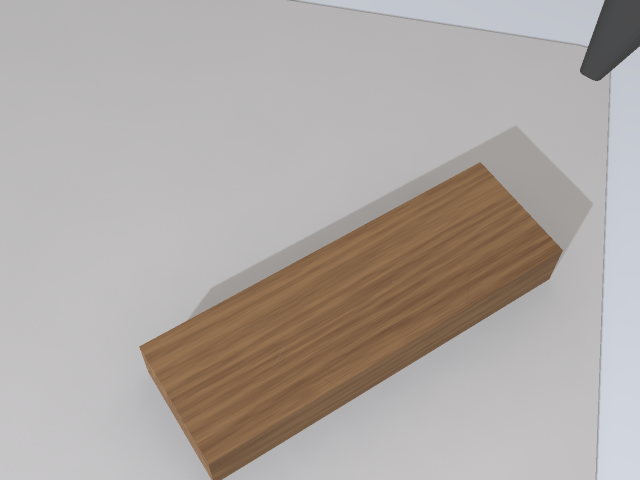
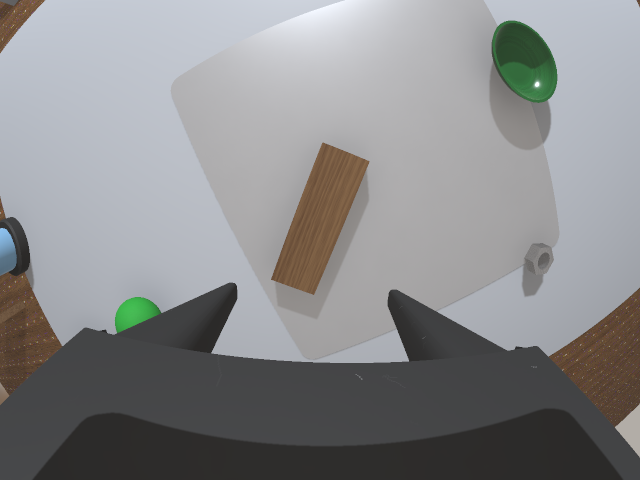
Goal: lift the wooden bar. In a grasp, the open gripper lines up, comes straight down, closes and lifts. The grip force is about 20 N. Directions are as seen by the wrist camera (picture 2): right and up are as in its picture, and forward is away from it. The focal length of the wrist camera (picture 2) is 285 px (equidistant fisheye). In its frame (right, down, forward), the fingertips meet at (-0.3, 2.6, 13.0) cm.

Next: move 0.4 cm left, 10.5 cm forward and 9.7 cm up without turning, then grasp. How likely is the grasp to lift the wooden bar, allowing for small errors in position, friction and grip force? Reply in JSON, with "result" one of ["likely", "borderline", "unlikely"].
{"result": "unlikely"}
